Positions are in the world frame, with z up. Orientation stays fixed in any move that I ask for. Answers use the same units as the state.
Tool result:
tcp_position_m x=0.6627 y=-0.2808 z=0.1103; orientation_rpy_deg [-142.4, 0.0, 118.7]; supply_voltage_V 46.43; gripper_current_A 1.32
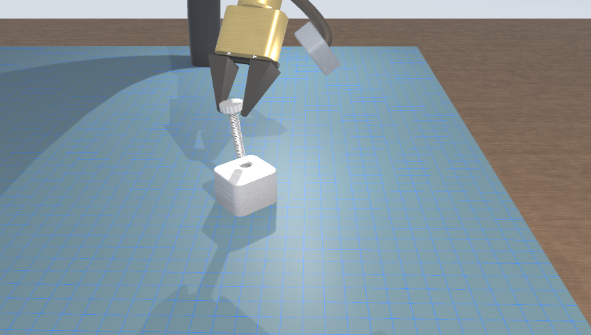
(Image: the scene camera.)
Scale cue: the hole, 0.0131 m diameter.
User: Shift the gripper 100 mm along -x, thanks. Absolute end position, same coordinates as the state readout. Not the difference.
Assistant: x=0.5627 y=-0.2808 z=0.1103
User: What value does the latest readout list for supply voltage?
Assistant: 46.43 V
